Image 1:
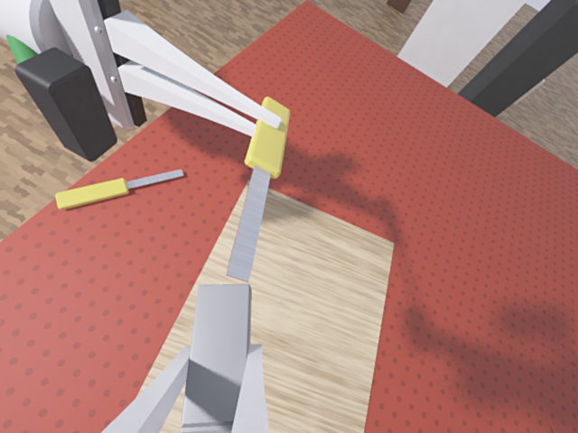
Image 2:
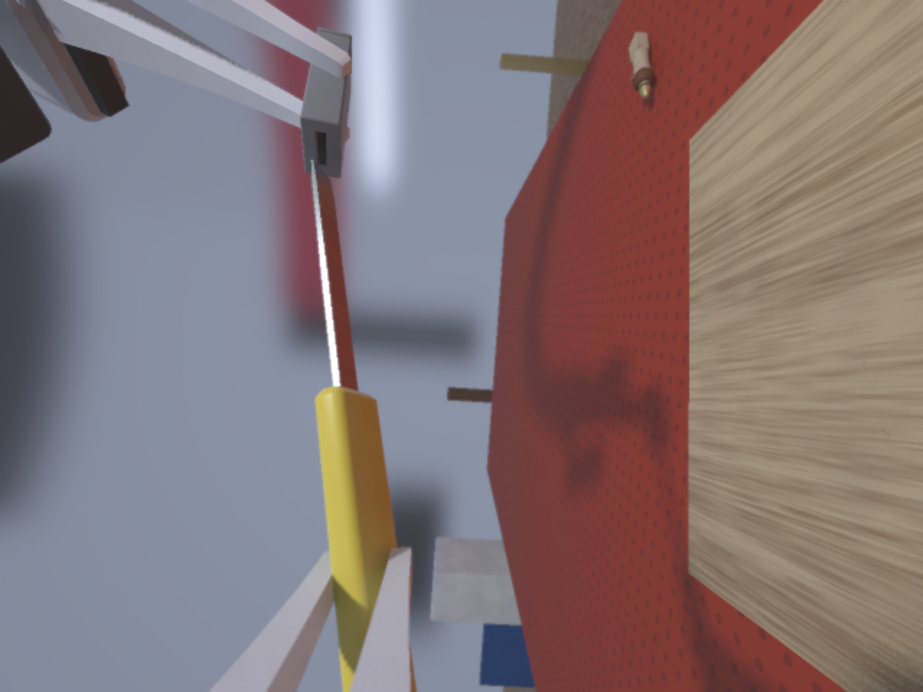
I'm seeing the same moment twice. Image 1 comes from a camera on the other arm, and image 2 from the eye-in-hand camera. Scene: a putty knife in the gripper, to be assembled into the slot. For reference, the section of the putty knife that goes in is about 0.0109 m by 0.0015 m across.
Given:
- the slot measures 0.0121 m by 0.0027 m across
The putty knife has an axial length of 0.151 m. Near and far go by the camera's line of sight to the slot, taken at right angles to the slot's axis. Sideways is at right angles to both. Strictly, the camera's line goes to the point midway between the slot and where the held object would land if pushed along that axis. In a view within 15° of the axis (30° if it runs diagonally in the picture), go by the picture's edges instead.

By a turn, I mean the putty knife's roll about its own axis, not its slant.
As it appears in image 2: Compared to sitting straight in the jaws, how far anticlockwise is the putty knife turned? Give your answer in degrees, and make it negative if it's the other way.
15.1
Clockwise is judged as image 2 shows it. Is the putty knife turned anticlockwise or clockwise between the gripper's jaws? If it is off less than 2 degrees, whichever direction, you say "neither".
Anticlockwise
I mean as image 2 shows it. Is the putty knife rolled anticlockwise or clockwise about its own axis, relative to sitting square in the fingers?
Anticlockwise
